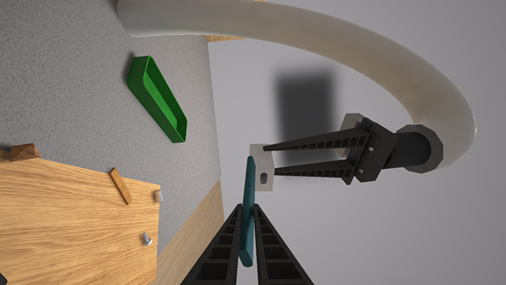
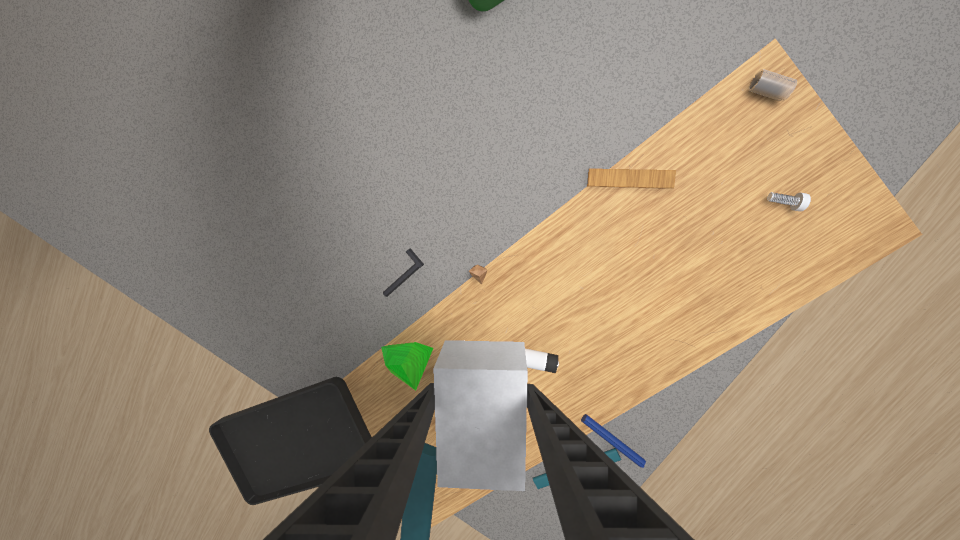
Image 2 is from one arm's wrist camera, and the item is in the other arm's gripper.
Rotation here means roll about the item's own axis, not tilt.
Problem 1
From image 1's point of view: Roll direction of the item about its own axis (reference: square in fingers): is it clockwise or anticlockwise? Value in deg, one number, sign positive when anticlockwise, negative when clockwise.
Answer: 17
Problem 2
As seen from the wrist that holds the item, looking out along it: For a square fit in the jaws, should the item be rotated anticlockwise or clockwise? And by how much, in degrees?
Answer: 17° clockwise
